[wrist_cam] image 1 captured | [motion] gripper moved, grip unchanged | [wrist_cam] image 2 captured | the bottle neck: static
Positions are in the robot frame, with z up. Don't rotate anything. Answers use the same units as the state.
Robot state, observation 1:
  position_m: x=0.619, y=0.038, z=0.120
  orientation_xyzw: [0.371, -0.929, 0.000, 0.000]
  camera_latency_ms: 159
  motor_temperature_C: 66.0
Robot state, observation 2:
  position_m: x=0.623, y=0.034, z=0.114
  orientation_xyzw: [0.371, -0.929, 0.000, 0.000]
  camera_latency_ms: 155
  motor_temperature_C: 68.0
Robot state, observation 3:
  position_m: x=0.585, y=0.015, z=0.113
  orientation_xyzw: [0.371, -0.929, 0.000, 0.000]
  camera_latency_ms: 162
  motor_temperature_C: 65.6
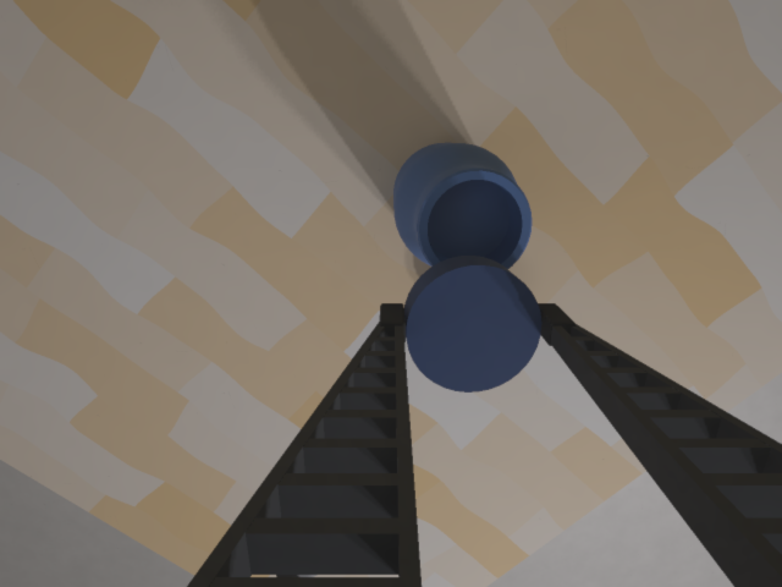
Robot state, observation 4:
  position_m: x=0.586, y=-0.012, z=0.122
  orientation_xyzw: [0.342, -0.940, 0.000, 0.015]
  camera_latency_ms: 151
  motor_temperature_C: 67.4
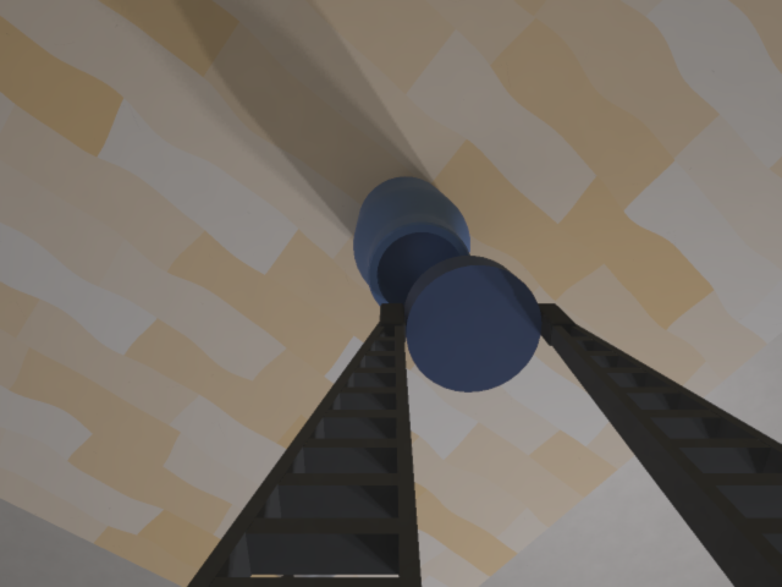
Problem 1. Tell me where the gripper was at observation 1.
x=0.619, y=0.038, z=0.120
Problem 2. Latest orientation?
[0.342, -0.940, 0.000, 0.015]
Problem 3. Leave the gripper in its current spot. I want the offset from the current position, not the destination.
x=0.000, y=0.000, z=0.000
